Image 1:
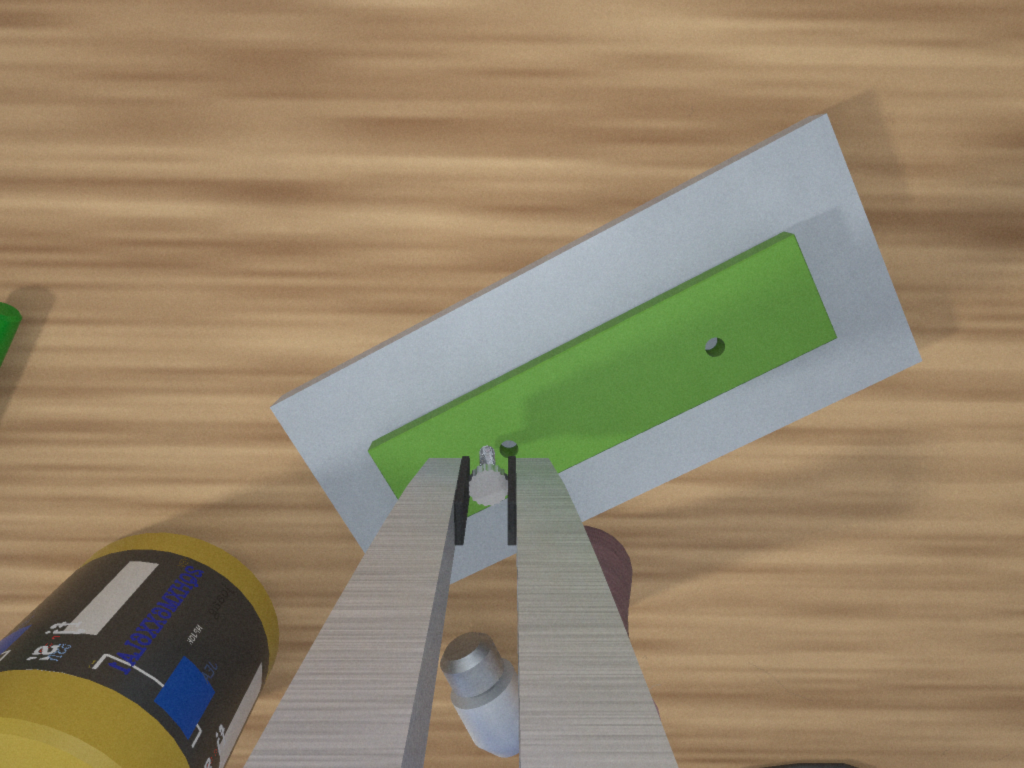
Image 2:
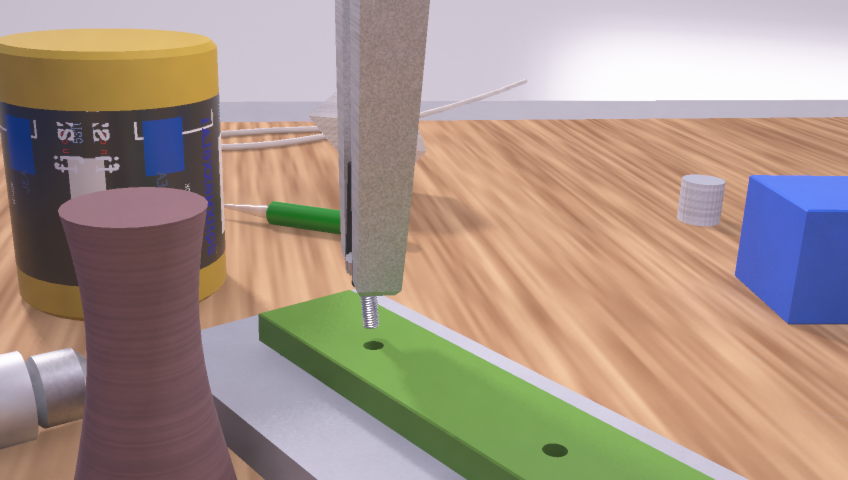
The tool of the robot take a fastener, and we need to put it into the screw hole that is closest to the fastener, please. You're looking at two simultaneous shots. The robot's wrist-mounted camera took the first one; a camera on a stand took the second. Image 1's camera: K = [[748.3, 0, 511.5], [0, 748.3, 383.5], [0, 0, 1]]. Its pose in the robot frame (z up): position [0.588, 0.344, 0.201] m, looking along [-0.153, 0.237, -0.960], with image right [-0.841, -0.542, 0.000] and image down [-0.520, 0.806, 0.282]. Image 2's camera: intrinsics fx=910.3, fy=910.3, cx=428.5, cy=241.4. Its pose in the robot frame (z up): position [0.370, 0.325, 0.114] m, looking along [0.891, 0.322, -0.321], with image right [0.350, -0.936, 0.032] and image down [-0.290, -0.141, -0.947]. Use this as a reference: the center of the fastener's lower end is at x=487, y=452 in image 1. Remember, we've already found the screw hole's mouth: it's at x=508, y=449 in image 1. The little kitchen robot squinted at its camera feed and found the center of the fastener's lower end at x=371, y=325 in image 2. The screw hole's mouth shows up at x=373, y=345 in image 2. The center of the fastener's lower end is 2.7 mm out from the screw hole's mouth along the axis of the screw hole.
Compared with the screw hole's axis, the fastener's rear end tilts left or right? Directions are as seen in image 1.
Right
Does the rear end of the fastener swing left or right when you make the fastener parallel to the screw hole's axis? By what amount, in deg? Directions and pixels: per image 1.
3° left
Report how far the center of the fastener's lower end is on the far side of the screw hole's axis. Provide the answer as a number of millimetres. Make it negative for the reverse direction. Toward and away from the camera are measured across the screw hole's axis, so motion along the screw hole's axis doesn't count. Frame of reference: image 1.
0.0
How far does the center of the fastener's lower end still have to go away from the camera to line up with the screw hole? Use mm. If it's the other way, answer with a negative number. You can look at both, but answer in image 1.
0.0
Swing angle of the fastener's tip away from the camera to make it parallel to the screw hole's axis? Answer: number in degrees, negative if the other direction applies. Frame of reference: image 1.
5
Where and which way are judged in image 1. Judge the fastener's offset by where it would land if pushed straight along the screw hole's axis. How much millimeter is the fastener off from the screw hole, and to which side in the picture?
5.5 mm to the left
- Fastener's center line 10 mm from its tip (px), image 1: x=487, y=471
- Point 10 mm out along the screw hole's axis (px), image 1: x=508, y=464
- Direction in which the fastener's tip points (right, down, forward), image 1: [-0.05, -0.37, 0.93]
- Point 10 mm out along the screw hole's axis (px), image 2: x=373, y=306
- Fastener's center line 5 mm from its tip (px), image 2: x=369, y=306
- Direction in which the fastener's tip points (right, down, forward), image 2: [0.05, 0.92, 0.39]
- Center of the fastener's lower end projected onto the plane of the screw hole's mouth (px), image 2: x=371, y=335
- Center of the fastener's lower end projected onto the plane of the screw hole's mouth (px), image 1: x=487, y=448
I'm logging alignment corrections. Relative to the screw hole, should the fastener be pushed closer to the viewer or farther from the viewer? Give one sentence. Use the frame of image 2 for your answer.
It should be pushed closer to the viewer.
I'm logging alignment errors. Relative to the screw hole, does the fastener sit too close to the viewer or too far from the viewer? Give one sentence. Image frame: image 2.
It sits too far from the viewer.
